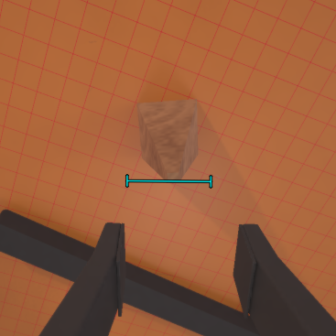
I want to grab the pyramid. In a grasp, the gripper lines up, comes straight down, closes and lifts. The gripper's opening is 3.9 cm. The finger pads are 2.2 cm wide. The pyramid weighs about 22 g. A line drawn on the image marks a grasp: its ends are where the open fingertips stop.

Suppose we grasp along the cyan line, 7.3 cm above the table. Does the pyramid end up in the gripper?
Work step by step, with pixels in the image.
Open fingertips: (127, 180) and (210, 181)
Way in: clear.
Between the pads: nothing. They close 0.4 cm short of it.
Answer: No.
